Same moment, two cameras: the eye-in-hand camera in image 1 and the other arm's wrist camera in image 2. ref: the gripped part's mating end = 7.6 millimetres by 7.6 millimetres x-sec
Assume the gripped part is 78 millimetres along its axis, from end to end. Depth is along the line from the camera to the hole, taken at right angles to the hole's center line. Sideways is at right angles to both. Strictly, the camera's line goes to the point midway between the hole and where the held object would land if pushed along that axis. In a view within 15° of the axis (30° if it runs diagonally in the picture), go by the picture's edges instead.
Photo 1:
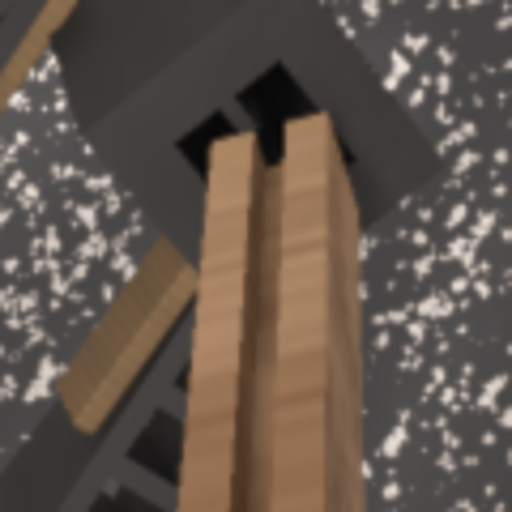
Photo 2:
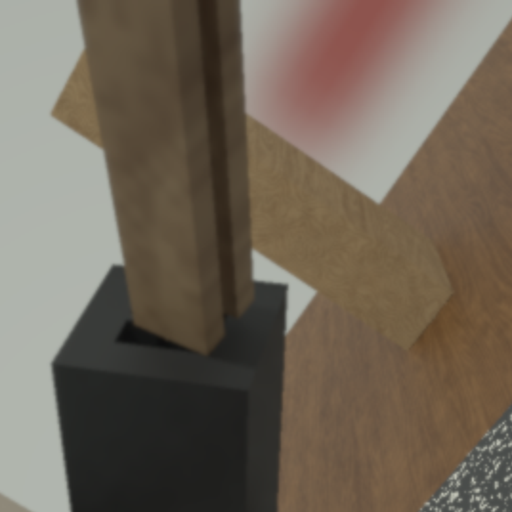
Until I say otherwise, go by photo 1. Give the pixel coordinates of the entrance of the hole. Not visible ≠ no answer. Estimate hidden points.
(266, 151)
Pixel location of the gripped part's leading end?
(286, 179)
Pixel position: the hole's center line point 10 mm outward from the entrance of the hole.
(294, 203)
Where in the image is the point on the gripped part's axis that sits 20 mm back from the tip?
(280, 338)
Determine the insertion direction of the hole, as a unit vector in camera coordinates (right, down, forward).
[-0.18, -0.46, 0.87]
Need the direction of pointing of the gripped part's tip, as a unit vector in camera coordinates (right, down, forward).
[0.02, -0.59, 0.81]
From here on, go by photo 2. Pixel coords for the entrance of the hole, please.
(174, 321)
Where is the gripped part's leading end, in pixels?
(194, 311)
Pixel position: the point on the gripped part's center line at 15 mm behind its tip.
(178, 170)
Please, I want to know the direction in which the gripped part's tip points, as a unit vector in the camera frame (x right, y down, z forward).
[0.09, 0.56, 0.82]
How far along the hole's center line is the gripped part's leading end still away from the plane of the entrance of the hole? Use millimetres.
1.3 mm
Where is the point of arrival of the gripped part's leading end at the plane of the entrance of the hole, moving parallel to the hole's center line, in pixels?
(194, 324)
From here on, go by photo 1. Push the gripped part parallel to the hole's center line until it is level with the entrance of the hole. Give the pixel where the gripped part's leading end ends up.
(283, 172)
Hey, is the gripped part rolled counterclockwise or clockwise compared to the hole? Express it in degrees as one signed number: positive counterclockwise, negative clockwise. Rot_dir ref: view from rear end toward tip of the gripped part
-20
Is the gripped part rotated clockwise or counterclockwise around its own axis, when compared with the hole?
Clockwise
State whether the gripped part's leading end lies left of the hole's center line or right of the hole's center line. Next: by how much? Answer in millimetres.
0.3 mm right
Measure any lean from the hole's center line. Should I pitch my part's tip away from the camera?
Yes.
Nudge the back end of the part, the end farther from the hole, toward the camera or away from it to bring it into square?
Toward the camera
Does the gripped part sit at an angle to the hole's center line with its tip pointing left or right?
Right
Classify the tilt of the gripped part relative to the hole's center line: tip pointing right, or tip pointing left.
Right
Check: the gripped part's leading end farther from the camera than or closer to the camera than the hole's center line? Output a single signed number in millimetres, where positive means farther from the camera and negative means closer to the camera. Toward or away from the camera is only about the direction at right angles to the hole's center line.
1.8
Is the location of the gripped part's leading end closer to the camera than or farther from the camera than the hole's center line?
Farther
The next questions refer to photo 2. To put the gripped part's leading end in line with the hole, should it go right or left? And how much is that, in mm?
1.8 mm left
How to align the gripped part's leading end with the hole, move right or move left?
Left
